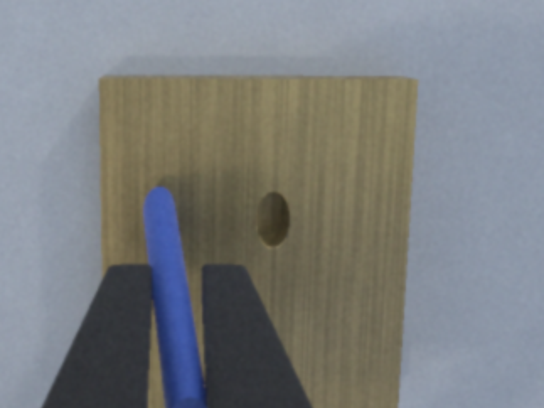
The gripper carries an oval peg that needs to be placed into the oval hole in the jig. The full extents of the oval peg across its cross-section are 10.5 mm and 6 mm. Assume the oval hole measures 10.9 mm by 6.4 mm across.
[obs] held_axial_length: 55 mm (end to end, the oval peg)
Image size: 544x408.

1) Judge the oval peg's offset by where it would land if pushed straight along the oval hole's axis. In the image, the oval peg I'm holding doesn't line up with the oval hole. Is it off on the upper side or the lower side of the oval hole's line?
upper

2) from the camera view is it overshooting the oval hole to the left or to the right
to the left

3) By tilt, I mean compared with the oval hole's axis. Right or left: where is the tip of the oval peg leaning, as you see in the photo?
left

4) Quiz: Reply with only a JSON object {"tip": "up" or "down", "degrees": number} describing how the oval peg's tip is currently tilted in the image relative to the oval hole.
{"tip": "up", "degrees": 20.9}
